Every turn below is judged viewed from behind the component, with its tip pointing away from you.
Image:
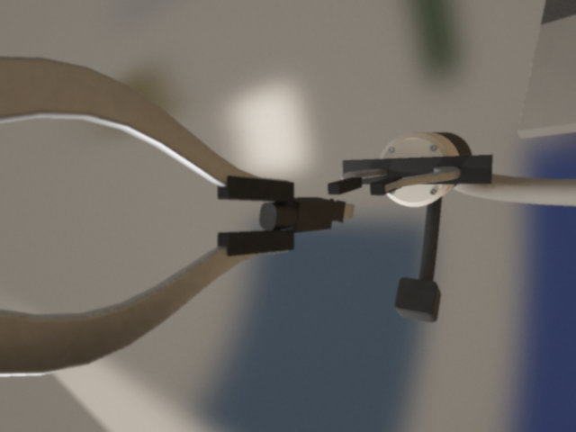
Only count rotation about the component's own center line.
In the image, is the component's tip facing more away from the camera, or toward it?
away
